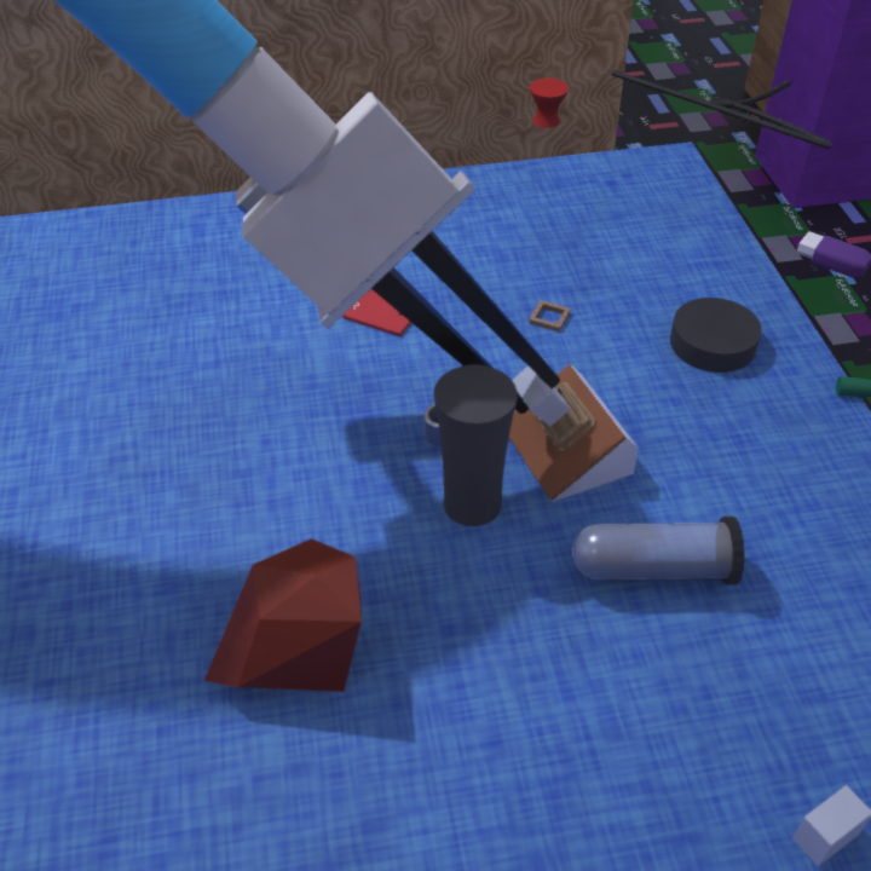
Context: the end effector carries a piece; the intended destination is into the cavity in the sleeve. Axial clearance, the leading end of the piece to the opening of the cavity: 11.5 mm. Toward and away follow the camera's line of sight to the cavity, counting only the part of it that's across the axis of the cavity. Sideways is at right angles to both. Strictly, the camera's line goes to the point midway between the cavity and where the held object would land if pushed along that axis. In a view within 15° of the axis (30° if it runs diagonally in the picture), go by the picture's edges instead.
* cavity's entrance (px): [559, 413]
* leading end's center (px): [550, 403]
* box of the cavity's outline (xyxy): [537, 388, 582, 438]
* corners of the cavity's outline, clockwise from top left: [537, 407], [559, 388], [582, 419], [559, 438]
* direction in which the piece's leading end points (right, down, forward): [0.58, 0.39, 0.72]
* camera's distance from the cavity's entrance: 60.6 cm
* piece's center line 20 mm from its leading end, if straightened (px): [533, 389]
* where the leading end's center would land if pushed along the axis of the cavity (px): [559, 411]

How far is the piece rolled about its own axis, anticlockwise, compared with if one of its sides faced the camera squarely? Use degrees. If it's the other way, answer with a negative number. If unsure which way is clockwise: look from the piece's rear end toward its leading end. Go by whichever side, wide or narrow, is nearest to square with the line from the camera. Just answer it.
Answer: -11.2
